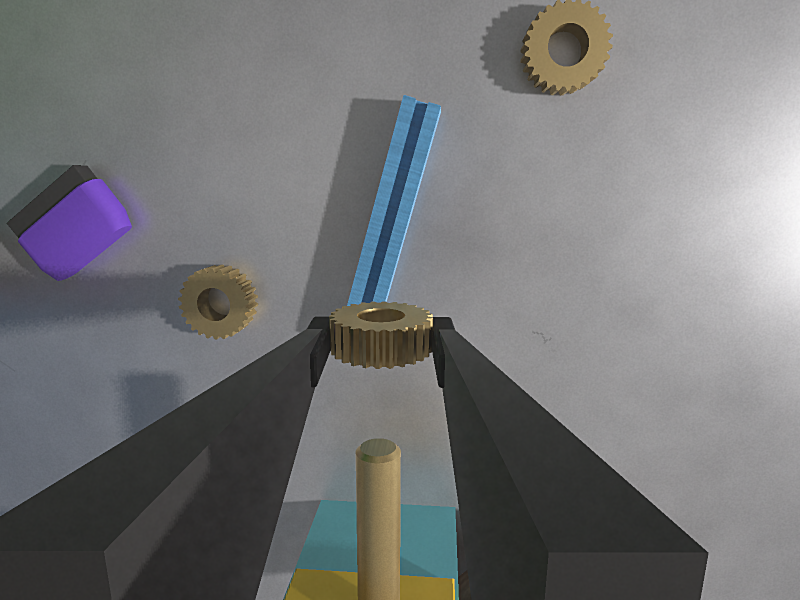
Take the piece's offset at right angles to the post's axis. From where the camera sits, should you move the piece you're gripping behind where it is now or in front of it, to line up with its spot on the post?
In front
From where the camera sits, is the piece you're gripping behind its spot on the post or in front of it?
Behind
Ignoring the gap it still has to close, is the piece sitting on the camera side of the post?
No
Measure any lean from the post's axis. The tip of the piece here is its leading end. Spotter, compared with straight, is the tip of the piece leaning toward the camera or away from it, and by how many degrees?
Away from the camera, 2.4°
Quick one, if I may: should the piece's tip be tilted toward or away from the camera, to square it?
Toward
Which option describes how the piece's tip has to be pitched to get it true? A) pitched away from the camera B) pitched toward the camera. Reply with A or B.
B
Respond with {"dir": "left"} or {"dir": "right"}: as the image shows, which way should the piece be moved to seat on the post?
{"dir": "left"}
